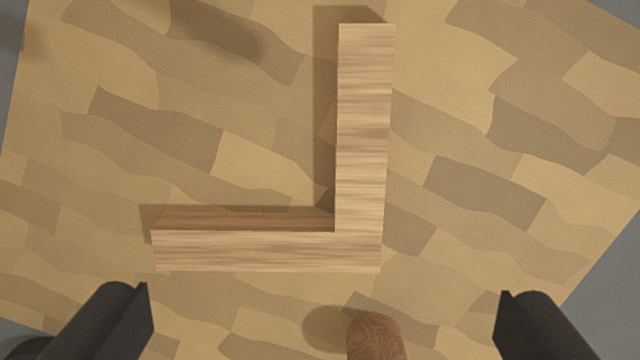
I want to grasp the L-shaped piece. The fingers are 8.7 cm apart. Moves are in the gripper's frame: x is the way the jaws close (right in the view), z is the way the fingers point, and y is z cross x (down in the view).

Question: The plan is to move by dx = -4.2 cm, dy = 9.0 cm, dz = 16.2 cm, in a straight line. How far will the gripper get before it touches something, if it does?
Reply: About 16.1 cm

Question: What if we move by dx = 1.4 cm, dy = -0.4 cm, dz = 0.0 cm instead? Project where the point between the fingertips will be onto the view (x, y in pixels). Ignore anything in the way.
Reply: (380, 298)

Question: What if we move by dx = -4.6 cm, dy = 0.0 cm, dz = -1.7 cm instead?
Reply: (110, 355)

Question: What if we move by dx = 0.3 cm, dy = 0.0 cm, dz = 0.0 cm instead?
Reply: (334, 309)

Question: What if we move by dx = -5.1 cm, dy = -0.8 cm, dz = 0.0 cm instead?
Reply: (117, 277)

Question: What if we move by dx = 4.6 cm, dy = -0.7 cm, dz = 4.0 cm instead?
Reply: (460, 217)

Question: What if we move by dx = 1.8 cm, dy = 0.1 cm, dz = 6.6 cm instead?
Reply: (369, 205)
